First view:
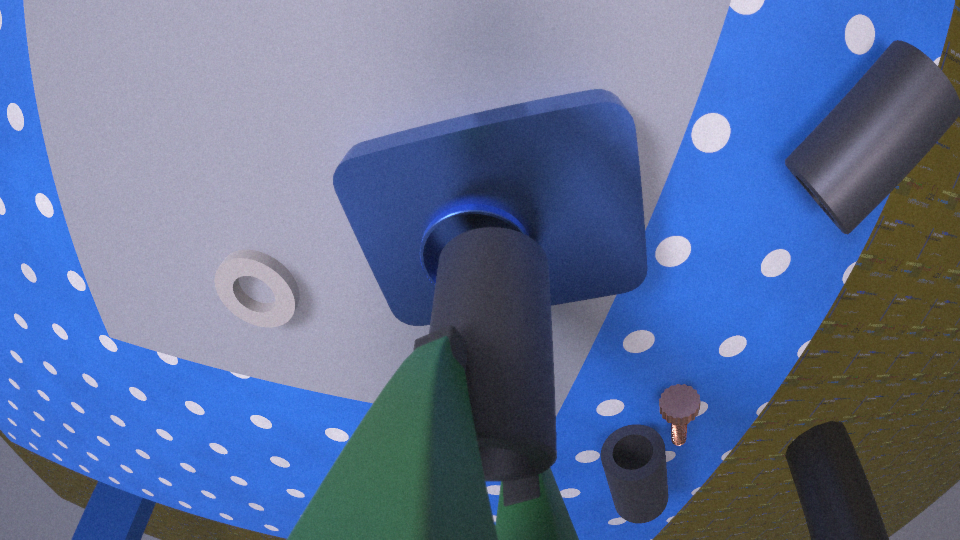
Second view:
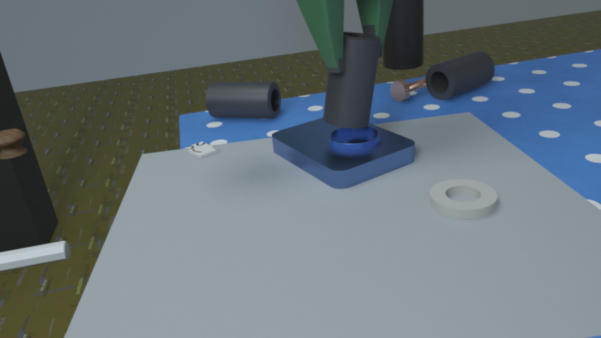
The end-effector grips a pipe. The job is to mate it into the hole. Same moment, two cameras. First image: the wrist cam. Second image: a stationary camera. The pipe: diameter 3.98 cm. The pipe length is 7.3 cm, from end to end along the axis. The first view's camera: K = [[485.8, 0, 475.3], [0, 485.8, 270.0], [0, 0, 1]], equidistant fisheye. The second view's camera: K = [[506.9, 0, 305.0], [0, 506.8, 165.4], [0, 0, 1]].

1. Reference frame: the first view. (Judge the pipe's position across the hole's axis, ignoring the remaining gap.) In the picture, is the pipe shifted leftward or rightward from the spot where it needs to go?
It's shifted rightward.

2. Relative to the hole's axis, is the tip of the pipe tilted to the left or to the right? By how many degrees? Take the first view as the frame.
left, 1°

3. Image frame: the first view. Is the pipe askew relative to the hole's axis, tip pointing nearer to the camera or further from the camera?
nearer

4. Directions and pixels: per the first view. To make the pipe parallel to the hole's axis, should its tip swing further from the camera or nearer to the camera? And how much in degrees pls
further, 11°

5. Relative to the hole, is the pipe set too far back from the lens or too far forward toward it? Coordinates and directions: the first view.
Too far forward toward the lens, 4.7 mm.

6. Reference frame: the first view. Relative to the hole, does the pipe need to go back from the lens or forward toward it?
Back from the lens, 4.7 mm.

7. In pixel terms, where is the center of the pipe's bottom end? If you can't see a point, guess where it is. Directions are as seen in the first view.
(493, 267)

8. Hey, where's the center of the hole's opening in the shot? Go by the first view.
(475, 259)

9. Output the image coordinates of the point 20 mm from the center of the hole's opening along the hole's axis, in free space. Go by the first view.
(472, 293)

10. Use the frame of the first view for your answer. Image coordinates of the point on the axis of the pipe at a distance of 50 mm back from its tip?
(488, 391)

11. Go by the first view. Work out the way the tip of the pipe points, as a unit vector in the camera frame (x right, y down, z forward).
[0.05, -0.75, 0.66]

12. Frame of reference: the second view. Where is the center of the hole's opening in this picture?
(354, 134)

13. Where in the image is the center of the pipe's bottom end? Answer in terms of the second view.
(345, 121)

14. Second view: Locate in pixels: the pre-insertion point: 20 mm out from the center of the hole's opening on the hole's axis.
(353, 112)

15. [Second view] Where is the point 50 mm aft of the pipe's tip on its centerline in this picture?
(353, 63)

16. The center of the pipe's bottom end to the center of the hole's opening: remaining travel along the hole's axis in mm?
10.4 mm

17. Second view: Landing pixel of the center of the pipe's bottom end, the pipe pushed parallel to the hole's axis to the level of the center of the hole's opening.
(346, 132)

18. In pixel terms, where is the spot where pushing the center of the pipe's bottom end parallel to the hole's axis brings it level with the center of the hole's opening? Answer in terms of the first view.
(494, 250)
